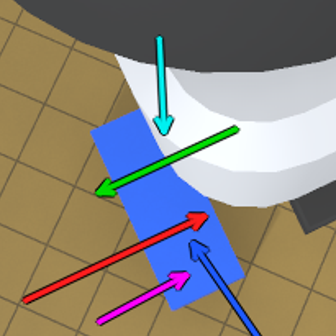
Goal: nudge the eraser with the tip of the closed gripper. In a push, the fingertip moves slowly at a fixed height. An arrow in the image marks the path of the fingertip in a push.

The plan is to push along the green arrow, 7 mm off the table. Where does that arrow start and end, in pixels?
From [235, 129] to [98, 192]

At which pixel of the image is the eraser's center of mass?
[168, 205]

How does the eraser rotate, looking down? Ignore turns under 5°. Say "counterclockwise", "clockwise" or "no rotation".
counterclockwise
